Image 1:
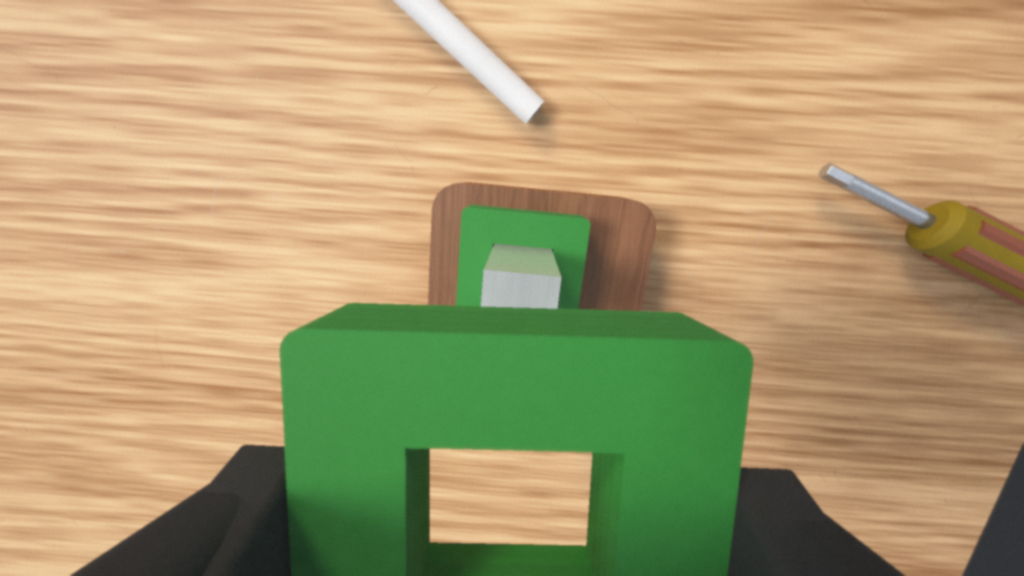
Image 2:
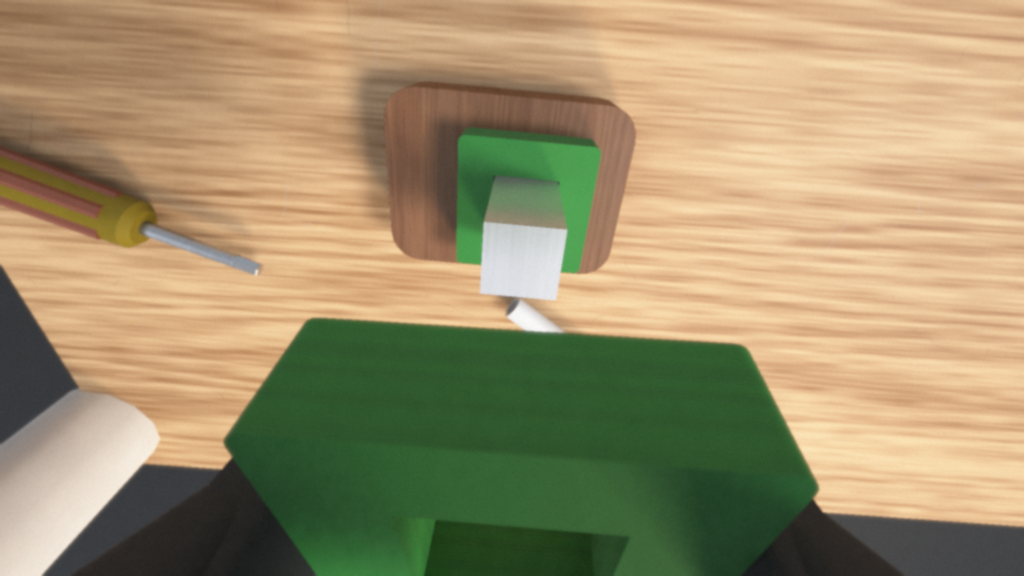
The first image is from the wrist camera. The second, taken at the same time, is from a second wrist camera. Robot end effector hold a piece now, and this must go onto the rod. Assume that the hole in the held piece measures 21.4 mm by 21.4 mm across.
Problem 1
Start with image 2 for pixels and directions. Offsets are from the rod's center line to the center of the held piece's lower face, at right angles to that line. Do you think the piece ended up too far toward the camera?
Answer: Yes

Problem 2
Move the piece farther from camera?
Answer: Yes

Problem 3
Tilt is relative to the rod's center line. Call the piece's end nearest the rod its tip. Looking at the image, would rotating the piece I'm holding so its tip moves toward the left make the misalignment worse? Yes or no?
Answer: No

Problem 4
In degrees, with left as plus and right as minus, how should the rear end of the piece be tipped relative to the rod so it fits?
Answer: -2°

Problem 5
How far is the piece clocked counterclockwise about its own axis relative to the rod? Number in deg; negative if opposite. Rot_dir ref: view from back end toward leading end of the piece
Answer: 4

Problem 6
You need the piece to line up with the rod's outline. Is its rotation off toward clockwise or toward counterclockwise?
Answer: It's off toward counterclockwise.

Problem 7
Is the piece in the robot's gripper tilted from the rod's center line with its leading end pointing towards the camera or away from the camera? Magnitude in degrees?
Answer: towards, 7°
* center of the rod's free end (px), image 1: (518, 310)
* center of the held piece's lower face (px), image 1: (510, 471)
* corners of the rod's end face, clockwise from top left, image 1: (483, 269), (561, 277), (552, 348), (478, 341)
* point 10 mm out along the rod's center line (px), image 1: (518, 323)
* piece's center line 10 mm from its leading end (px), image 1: (511, 525)
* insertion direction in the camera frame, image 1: [0.03, -0.27, 0.96]
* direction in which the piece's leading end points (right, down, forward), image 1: [-0.01, -0.15, 0.99]
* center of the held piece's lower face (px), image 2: (516, 454)
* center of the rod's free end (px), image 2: (521, 263)
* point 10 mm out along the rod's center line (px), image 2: (520, 282)
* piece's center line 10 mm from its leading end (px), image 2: (510, 537)
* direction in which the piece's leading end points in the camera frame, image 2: [0.07, -0.61, 0.79]
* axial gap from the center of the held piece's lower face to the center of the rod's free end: 59.4 mm
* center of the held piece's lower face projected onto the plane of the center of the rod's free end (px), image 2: (522, 253)
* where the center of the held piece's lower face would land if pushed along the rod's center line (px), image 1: (517, 319)

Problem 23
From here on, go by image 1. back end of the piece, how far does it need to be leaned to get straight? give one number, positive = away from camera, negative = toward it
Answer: +7°
